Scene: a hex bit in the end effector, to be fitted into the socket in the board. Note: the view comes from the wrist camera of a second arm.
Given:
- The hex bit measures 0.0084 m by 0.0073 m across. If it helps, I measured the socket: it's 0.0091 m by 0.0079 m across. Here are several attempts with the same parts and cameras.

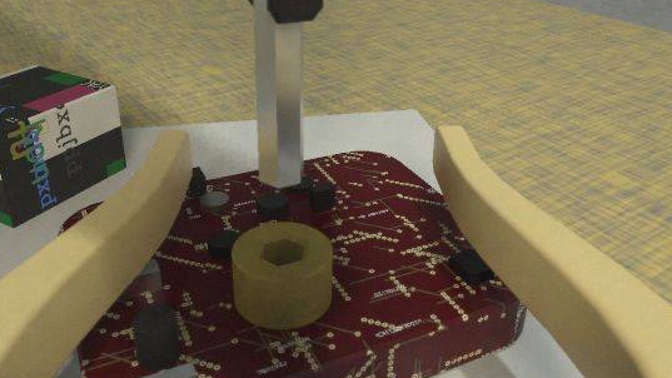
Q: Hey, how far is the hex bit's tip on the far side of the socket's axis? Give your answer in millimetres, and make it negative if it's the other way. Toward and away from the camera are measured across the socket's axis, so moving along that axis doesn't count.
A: 0.0

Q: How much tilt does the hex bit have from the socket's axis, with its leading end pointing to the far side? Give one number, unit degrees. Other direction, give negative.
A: 0

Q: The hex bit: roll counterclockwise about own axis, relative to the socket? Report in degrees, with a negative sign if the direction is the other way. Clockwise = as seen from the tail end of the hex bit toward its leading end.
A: 0

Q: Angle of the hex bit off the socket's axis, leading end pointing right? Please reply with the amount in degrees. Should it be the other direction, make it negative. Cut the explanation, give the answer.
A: 0
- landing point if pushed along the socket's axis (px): (282, 248)
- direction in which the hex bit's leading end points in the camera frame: [-0.02, 0.90, 0.44]
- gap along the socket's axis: 15.0 mm

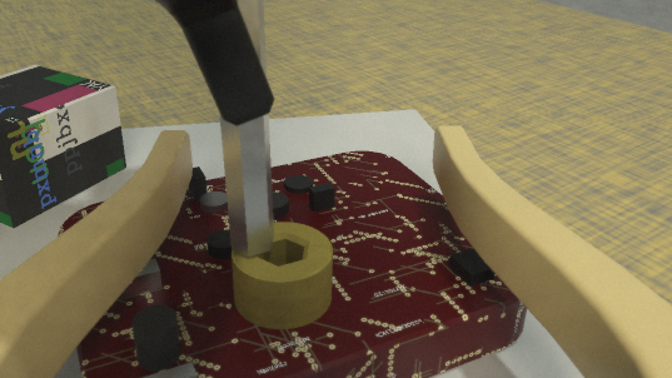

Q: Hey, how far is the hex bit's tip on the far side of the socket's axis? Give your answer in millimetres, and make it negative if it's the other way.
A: 1.1

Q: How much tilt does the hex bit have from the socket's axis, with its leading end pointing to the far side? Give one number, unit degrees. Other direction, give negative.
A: 5

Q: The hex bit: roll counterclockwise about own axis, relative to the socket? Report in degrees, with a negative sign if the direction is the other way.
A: -1

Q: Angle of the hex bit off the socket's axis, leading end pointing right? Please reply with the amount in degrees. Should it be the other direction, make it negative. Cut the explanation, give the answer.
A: 1
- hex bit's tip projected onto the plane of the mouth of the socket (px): (253, 246)
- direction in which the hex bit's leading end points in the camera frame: [-0.01, 0.86, 0.51]
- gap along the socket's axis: 0.4 mm

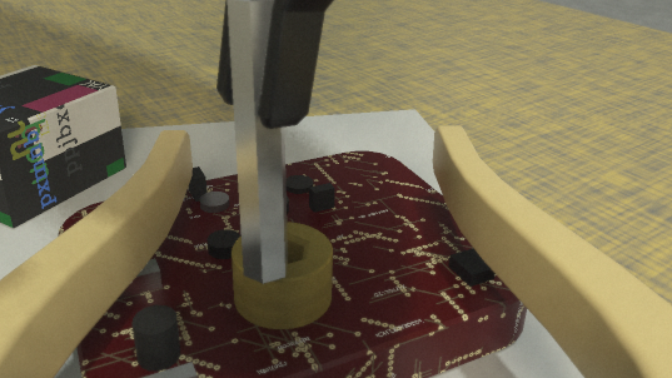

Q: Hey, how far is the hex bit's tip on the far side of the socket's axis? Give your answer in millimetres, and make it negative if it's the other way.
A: -7.3

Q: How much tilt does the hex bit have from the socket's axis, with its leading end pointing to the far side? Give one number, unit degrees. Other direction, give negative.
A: -3

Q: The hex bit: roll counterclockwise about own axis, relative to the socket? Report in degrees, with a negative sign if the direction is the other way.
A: 1

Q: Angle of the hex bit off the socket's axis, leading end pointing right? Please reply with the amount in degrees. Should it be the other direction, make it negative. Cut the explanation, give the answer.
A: 1
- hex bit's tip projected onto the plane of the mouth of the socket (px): (266, 273)
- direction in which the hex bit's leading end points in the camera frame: [0.00, 0.92, 0.40]
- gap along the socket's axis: 0.3 mm

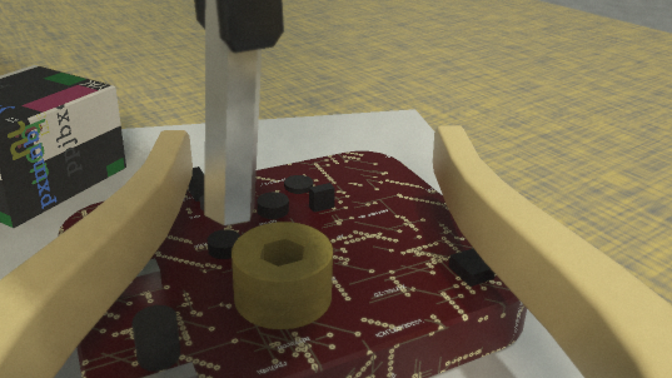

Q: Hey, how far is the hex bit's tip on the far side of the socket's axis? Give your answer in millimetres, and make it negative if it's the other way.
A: -9.7

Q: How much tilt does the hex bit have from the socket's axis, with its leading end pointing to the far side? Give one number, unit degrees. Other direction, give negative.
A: 2

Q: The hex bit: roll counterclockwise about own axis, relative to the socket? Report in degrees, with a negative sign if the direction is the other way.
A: 0

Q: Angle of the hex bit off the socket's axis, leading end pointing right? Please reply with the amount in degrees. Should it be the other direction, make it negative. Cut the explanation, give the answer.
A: -4
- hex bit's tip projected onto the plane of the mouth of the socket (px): (233, 283)
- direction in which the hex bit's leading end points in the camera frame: [-0.09, 0.89, 0.45]
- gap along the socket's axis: 14.3 mm

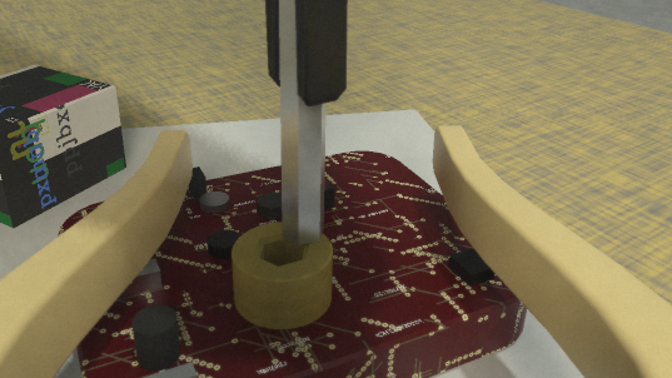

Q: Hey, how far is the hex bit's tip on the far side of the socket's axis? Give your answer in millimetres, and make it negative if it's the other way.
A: 4.0

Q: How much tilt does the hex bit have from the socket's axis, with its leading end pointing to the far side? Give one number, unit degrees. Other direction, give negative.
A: 0

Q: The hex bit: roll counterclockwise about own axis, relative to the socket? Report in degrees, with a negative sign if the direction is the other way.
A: -6

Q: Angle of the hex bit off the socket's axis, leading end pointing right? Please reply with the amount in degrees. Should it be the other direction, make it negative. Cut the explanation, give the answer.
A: 0
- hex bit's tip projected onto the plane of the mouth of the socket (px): (303, 236)
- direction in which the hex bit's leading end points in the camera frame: [-0.02, 0.90, 0.44]
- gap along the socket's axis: 0.1 mm

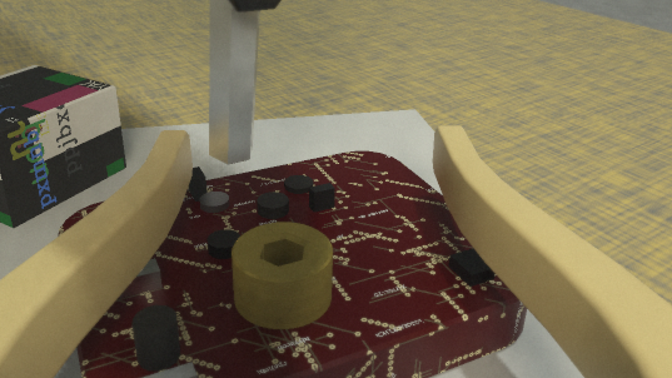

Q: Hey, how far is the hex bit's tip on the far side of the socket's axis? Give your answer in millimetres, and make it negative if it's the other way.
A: 5.3

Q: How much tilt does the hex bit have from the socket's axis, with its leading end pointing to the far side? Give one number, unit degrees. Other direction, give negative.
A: 10

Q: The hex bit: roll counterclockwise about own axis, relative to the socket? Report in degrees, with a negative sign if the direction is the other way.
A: 4

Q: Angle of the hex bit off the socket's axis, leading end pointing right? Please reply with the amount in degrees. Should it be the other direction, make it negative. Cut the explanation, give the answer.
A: -4
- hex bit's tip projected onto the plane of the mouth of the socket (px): (235, 234)
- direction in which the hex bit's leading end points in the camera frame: [-0.11, 0.81, 0.57]
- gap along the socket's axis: 17.8 mm

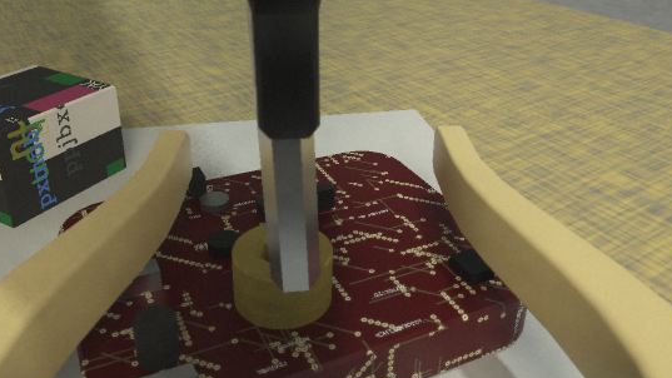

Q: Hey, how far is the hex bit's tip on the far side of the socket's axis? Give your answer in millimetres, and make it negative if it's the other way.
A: -11.9

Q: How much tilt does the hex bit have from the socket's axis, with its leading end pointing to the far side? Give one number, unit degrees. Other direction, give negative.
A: 1

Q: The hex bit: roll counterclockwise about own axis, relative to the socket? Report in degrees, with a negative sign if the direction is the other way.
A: -22

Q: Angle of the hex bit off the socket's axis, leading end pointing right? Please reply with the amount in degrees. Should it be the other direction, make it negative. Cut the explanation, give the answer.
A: 3
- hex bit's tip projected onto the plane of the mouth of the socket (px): (296, 288)
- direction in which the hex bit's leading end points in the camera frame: [0.03, 0.89, 0.46]
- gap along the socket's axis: 2.0 mm
